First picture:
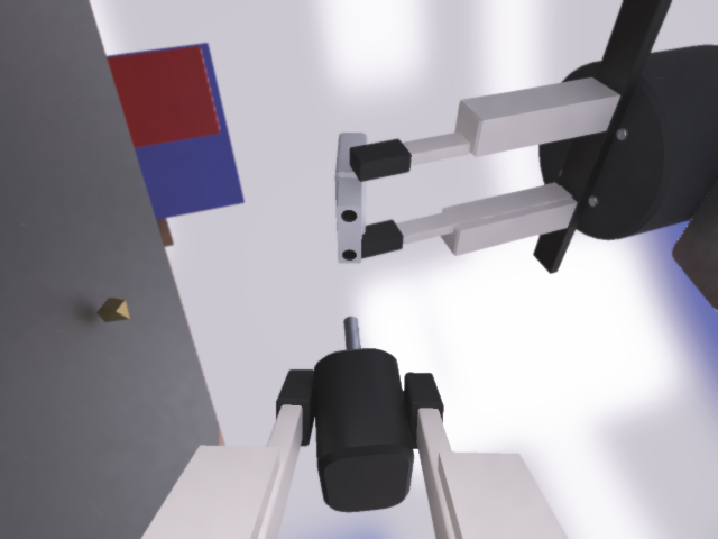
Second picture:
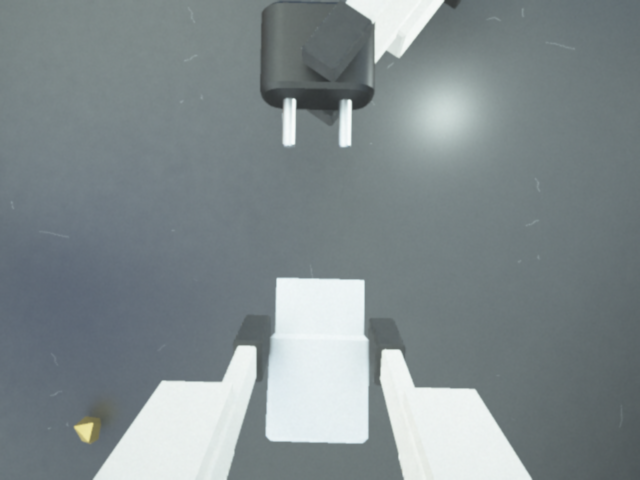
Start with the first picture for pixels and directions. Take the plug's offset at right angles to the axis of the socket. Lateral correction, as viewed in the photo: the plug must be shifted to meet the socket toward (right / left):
Left

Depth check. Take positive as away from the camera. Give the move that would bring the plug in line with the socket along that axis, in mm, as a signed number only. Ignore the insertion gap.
-2.4

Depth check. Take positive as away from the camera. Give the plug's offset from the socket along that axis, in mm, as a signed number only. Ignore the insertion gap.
+2.4

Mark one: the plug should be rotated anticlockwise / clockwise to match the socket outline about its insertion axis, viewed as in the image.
clockwise

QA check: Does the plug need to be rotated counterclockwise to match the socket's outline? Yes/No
No

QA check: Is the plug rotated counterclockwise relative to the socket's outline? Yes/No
Yes

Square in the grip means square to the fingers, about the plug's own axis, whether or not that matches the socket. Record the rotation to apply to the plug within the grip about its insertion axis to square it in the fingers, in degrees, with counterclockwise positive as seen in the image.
-2°

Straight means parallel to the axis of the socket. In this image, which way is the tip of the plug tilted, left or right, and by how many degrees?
Left, 7 degrees
